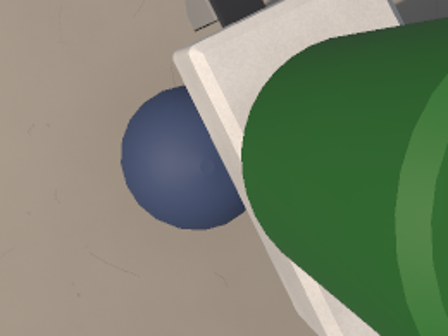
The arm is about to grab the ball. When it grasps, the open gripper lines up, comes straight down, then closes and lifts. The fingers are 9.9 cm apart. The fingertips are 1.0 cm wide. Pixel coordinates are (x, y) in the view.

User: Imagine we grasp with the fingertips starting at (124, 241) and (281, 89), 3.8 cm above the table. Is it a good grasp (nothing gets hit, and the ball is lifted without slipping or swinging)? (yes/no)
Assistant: yes
